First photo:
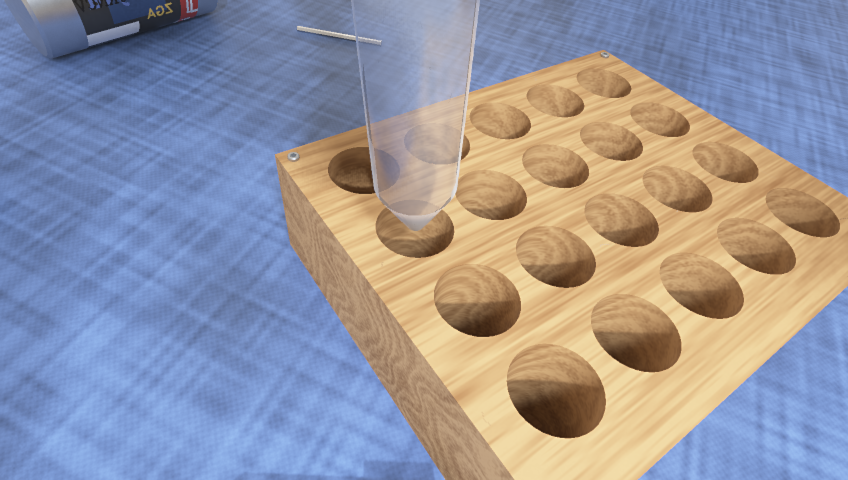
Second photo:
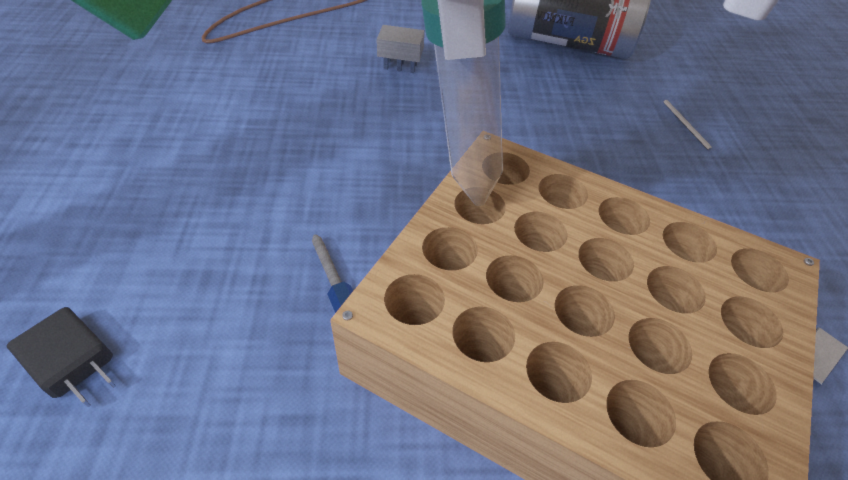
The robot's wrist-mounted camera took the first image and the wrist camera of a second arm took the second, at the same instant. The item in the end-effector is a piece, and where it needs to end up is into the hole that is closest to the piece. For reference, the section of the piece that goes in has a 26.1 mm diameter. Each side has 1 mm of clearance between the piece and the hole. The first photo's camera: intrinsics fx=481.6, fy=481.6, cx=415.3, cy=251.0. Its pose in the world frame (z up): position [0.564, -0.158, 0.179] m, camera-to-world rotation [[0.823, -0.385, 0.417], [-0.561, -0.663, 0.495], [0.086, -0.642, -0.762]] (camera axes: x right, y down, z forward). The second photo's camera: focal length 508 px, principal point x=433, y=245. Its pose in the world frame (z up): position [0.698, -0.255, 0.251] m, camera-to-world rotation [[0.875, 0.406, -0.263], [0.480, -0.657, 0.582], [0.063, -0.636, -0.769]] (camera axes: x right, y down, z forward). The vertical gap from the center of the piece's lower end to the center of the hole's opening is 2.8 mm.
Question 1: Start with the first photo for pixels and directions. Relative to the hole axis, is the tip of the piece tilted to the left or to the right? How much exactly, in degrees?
4 degrees right

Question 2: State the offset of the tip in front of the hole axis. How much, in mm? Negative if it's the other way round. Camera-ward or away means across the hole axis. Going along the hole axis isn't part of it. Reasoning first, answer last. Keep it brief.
The first photo: tip at x=415, y=223, hole at x=415, y=227
The second photo: tip at x=479, y=201, hole at x=480, y=205
Let g be the gap along the axis, d the offset away from the first photo's camera, and s the offset to the right in the first photo
s ≈ 0.0 mm
In the first photo it looks 1.4 mm out along the axis: 0.68 g + 0.73 d = 1.4
In the second photo it looks -0.6 mm across the axis (right is positive): 0.84 d + 0.54 s = -0.6
Solving: g = 2.8 mm, d = -0.7 mm
So: 0.7

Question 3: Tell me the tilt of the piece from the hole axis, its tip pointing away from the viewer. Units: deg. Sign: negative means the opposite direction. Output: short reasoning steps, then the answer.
If it were straight, the piece would be seen about 44° from end-on
It's seen about 34° from end-on
Its rear end leans 44 - 34 = 10° toward the viewer, so its tip points away from the viewer
So: 10

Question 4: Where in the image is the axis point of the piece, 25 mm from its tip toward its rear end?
x=415, y=177

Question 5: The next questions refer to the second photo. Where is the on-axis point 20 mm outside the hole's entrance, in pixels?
x=485, y=177

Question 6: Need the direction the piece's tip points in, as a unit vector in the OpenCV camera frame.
[0.13, 0.63, 0.77]

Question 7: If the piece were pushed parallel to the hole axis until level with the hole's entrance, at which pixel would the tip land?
x=478, y=205

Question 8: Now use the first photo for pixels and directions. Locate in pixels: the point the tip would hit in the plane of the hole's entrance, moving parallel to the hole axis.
x=414, y=228

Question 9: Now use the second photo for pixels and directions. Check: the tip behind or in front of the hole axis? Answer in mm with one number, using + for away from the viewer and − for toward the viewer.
-0.4

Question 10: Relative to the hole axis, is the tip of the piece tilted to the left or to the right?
right
